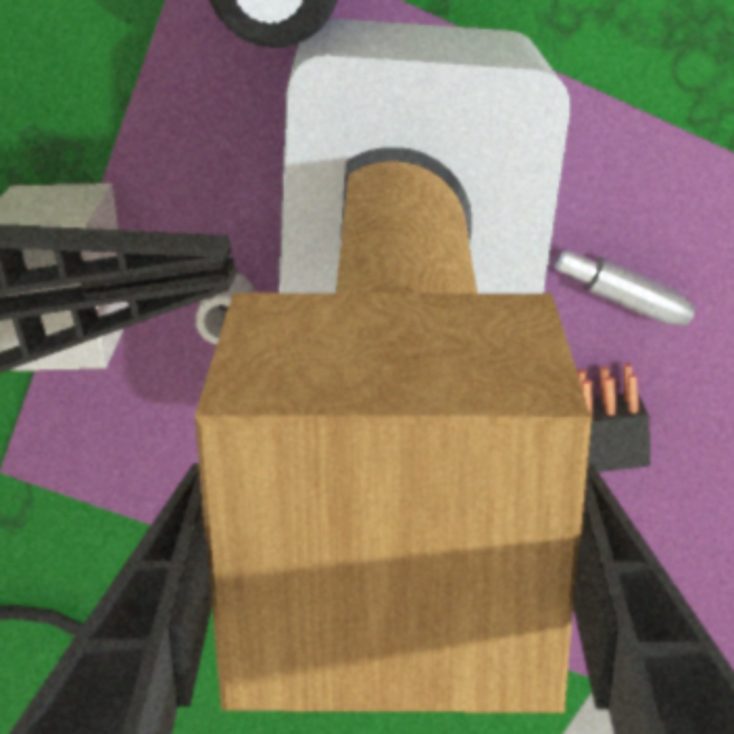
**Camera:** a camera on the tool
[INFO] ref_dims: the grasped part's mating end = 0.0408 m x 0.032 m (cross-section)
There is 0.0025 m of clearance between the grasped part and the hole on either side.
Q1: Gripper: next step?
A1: Roll the grasped part 4 degrees clockwise, as seen from its back end. Then guide it straight in.
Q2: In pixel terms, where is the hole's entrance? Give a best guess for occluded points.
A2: [391, 225]
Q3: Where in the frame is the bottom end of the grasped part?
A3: [391, 231]
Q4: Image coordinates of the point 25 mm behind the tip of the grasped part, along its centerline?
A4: [391, 267]
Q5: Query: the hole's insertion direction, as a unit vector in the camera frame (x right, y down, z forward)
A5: [-0.01, -0.43, 0.90]
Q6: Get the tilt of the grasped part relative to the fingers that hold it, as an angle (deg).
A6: 0
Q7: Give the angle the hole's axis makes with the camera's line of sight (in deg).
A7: 20
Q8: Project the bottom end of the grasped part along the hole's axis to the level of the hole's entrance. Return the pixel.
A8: [391, 222]
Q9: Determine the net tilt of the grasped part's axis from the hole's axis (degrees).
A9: 2
